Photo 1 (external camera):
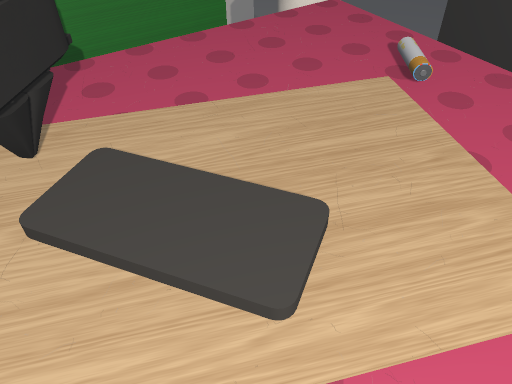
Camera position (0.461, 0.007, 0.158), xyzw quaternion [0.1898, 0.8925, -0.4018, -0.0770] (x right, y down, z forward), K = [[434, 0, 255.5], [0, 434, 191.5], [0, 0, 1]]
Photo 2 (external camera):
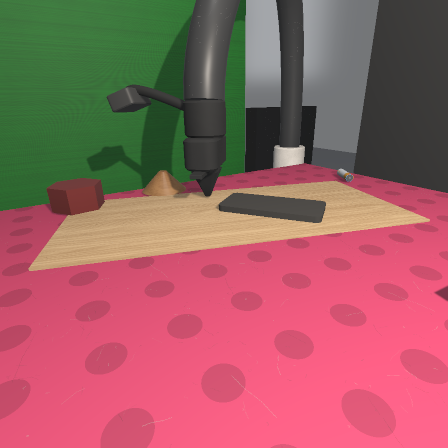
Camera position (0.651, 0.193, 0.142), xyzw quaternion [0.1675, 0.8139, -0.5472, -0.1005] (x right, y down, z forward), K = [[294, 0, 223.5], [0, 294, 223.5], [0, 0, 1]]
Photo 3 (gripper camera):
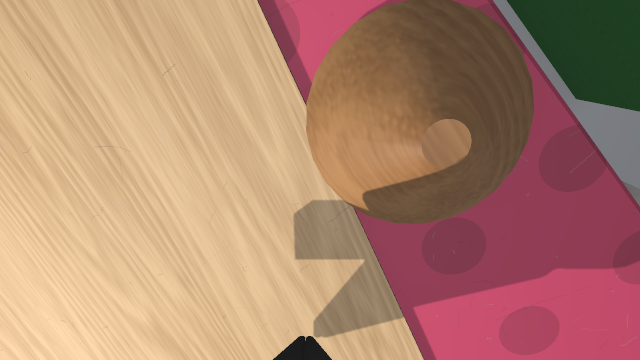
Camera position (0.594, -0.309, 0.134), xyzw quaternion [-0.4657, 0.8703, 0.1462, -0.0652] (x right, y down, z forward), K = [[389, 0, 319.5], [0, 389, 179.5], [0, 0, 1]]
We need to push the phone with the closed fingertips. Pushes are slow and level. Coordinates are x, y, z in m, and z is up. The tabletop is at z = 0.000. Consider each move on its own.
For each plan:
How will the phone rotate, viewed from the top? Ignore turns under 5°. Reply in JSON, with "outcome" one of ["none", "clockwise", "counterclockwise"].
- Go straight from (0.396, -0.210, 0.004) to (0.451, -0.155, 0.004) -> {"outcome": "counterclockwise"}
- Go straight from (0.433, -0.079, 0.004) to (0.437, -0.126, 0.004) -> {"outcome": "counterclockwise"}
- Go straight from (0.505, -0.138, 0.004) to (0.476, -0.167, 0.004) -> {"outcome": "clockwise"}
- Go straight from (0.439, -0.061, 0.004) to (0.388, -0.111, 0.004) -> {"outcome": "counterclockwise"}
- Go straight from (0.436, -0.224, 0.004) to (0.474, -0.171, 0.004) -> {"outcome": "counterclockwise"}
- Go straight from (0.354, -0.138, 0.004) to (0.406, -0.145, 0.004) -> {"outcome": "clockwise"}
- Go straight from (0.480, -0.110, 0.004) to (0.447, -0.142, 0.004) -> {"outcome": "none"}
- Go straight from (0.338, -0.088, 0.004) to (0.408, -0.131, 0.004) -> {"outcome": "none"}
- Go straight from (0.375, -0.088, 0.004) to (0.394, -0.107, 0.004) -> {"outcome": "none"}
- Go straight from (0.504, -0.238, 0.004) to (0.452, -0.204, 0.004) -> {"outcome": "clockwise"}
